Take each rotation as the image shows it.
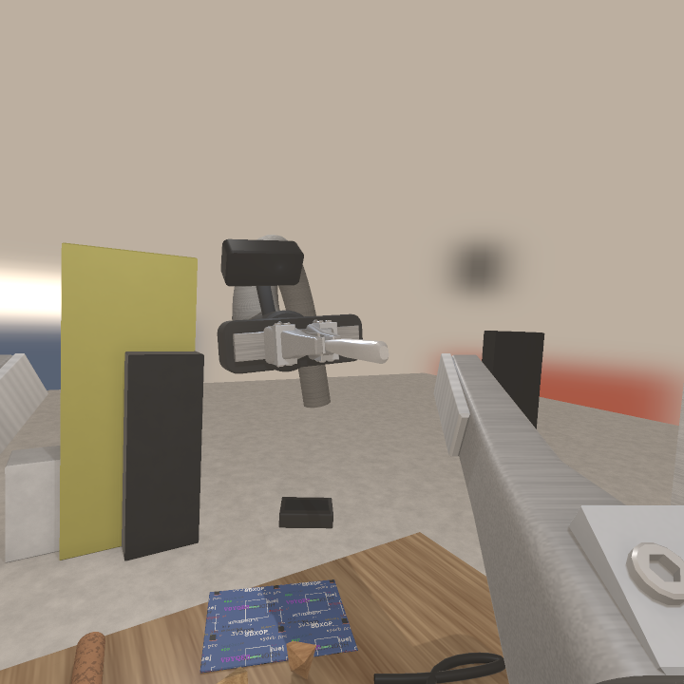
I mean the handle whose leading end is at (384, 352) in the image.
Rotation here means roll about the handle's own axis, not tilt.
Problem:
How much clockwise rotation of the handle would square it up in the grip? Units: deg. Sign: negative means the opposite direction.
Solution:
5
